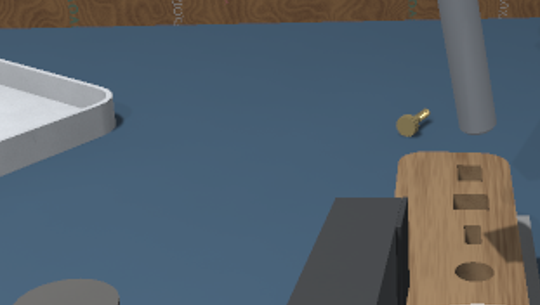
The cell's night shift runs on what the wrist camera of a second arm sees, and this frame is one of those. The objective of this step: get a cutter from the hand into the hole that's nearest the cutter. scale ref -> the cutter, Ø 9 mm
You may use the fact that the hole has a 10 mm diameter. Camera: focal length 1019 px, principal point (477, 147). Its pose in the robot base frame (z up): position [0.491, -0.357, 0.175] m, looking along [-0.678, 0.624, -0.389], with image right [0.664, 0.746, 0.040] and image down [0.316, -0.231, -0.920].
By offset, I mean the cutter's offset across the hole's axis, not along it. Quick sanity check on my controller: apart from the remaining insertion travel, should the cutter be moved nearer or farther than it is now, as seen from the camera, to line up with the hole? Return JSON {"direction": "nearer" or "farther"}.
{"direction": "nearer"}
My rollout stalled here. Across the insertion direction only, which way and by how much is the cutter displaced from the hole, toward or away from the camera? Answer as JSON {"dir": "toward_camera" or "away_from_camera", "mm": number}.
{"dir": "away_from_camera", "mm": 3}
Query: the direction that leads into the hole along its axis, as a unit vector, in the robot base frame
[0.00, 0.00, -1.00]
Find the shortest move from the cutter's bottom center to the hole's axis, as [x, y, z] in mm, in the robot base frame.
[2.4, -1.5, 0.0]
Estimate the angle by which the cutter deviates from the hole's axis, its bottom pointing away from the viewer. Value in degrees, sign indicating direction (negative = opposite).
4
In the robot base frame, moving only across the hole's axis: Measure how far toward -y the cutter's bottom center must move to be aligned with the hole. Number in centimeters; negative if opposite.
0.1
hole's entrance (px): (474, 271)
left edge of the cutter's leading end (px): (463, 130)
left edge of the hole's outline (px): (454, 270)
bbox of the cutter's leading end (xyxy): [463, 121, 493, 135]
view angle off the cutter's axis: 64°
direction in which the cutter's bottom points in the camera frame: [0.15, 0.88, 0.45]
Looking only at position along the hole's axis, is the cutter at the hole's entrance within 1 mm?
no
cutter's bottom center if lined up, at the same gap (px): (480, 132)
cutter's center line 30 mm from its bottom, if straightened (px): (483, 7)
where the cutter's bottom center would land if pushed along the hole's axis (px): (472, 266)
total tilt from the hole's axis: 11°
